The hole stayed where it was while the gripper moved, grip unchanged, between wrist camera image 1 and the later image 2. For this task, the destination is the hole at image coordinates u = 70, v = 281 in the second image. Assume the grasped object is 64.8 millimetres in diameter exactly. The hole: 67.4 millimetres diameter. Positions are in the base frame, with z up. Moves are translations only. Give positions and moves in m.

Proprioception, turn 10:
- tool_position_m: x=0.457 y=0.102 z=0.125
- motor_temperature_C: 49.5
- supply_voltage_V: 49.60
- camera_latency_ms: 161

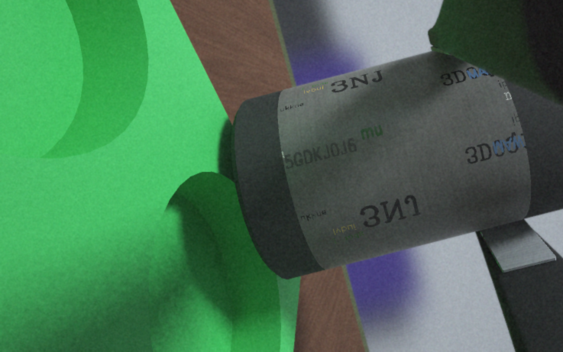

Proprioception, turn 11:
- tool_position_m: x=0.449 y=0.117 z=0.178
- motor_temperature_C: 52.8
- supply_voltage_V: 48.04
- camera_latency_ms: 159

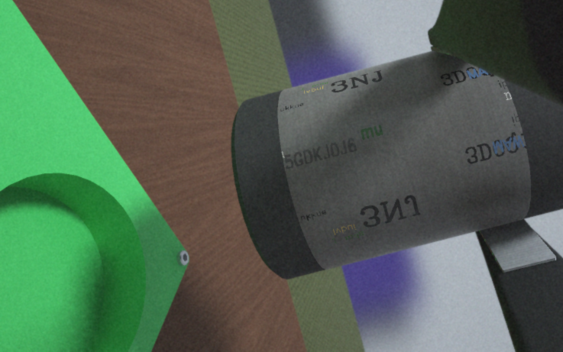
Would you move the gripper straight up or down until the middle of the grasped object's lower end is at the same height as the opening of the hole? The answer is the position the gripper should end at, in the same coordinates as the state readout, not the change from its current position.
x=0.449 y=0.117 z=0.121
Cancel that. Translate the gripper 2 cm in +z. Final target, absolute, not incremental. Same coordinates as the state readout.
x=0.449 y=0.117 z=0.198
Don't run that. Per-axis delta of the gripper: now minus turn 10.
x=-0.008 y=0.015 z=0.053
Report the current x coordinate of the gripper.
0.449
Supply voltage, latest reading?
48.04 V
